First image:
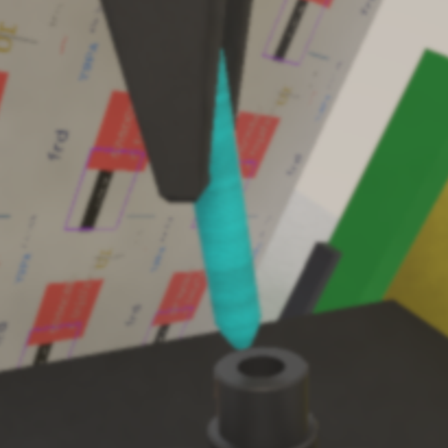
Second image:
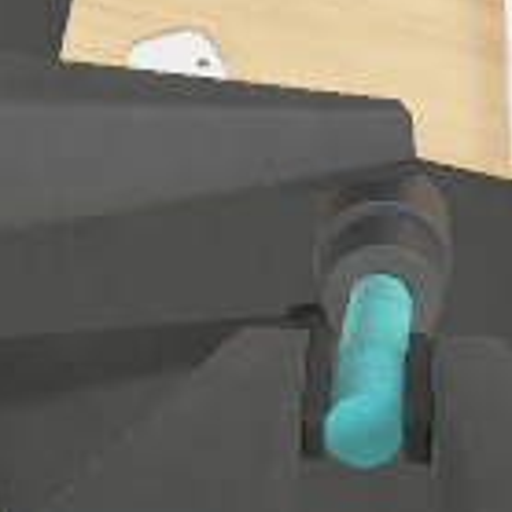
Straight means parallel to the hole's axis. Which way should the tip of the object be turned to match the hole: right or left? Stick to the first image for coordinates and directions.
Left
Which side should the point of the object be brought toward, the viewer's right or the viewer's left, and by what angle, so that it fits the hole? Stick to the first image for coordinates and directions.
The viewer's left, 6°
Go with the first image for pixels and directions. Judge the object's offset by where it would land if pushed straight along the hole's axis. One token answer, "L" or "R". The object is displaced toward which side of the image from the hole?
L
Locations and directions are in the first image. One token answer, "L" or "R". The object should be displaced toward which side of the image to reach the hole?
R
